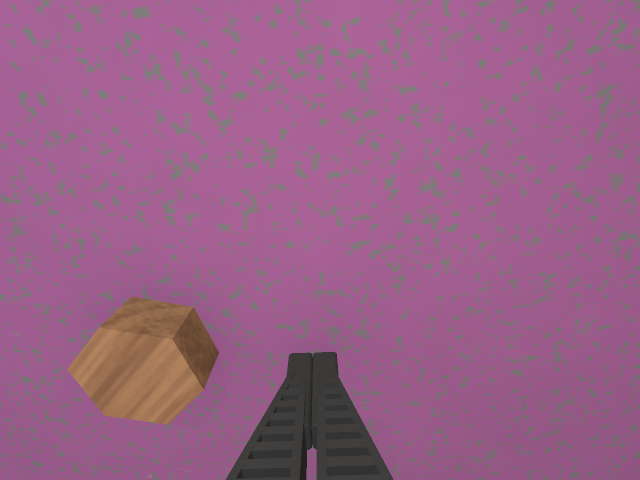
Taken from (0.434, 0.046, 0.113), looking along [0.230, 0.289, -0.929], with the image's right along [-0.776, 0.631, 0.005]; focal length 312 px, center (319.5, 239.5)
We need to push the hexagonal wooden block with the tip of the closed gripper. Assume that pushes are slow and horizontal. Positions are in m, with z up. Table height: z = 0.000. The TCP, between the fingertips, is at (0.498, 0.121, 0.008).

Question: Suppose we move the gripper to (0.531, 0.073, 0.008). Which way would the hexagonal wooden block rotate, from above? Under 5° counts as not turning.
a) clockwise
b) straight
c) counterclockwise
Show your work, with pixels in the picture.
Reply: The push goes from (313, 363) to (175, 330).
In the picture, it goes mostly left.
The center of mass is at (149, 360). Projected to the push's height, it's at (152, 356).
The push's line passes above the center of mass.
Pushing left, above the center of mass, turns it counterclockwise.
Answer: c
